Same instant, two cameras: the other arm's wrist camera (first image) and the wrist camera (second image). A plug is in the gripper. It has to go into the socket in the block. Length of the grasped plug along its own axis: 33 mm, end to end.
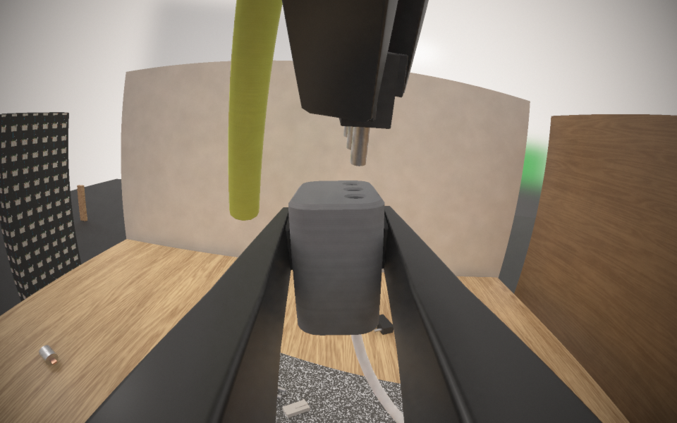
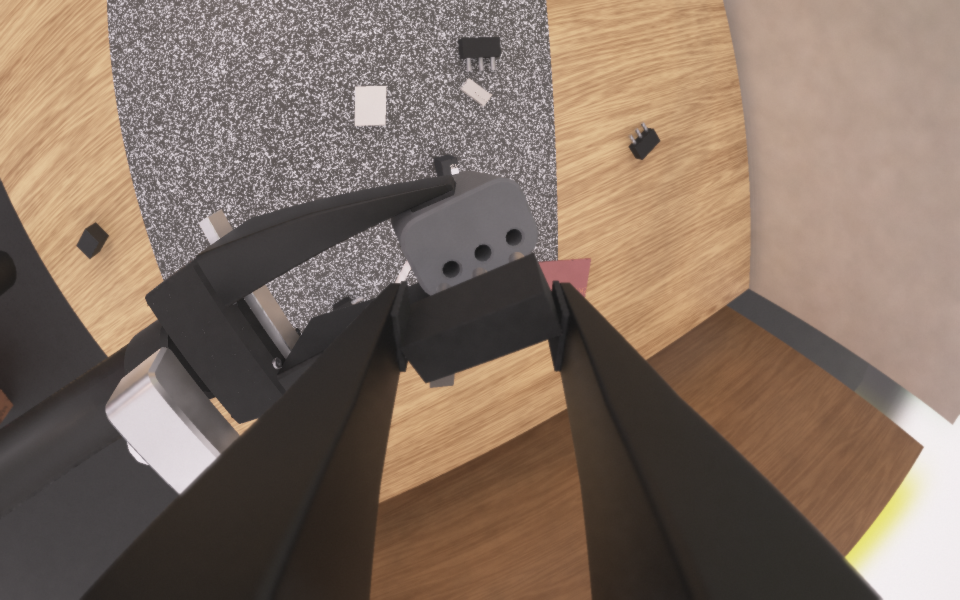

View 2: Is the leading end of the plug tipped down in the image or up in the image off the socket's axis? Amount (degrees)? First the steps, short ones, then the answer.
Leading end at (479,274)
30 mm back along its center line: (479,335)
If it were straight, that would be at (515,312)
The difference has a component of 22.8 px down in the image
At about 3.85 px/mm, that's 22.8 / 3.85 = 5.9 mm
Its tail end leans asin(5.9 / 30) = 11° that way, so its leading end points up in the image
=> 11 degrees up
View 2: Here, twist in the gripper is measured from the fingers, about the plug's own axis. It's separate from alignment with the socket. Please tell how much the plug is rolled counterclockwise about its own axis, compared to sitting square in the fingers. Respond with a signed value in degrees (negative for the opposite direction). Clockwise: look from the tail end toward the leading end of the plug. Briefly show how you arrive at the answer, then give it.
Across its leading end, its midline runs from (438,291) to (523,256)
Square in the fingers, that would run from (432,274) to (526,274)
So it's rolled about 25° counterclockwise
=> 25
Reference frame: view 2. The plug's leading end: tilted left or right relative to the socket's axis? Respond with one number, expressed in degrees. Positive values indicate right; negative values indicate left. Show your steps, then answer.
Leading end at (479,274)
30 mm back along its center line: (479,335)
If it were straight, that would be at (515,312)
The difference has a component of 32.7 px left
At about 4.06 px/mm, that's 32.7 / 4.06 = 8.1 mm
Its tail end leans asin(8.1 / 30) = 16° that way, so its leading end points right
=> 16
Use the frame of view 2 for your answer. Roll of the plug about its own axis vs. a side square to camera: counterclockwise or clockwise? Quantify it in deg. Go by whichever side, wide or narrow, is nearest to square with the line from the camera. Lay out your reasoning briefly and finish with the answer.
Across its leading end, its midline runs from (438,291) to (523,256)
Square to the camera, that would run from (432,274) to (526,274)
So it's rolled about 26° counterclockwise
=> 26 degrees counterclockwise
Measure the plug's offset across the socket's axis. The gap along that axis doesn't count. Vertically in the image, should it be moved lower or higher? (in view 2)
Higher
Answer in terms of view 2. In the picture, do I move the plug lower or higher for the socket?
Move it higher in the picture.
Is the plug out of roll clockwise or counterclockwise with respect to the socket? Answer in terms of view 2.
Counterclockwise
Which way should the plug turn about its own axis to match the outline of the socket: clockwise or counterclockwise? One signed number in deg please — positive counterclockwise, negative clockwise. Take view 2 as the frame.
-4
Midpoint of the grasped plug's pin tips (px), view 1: (353,147)
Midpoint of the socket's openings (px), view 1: (353,189)
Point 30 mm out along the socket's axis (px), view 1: (352,105)
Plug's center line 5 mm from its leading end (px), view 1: (354,133)
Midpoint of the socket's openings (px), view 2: (483,253)
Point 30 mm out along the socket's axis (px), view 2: (515,281)
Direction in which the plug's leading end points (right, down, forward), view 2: [0.00, -0.54, 0.84]
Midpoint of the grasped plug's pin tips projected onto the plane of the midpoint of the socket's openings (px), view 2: (467,261)
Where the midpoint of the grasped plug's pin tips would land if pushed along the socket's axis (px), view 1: (353,192)
